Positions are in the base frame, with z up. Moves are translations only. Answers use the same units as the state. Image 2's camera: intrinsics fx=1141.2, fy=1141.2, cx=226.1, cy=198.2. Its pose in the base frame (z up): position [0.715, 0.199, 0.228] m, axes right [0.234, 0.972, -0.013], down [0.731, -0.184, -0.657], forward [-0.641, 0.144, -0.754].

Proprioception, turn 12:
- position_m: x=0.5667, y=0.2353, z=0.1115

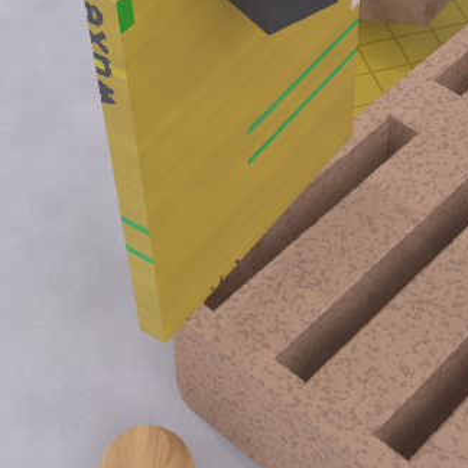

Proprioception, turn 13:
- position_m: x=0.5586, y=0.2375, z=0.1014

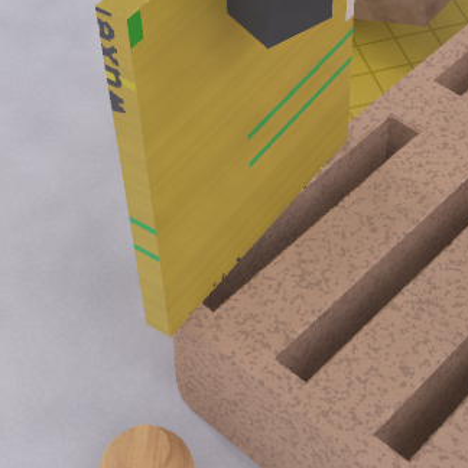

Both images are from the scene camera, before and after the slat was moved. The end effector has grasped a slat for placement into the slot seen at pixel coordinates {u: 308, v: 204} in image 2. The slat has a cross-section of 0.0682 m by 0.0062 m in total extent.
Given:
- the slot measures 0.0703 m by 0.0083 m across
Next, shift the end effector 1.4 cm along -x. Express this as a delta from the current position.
x=-0.0140, y=0.0000, z=0.0000
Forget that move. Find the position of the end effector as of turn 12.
x=0.5667, y=0.2353, z=0.1115
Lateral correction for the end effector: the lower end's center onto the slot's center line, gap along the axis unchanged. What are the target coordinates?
x=0.5553, y=0.2510, z=0.1014
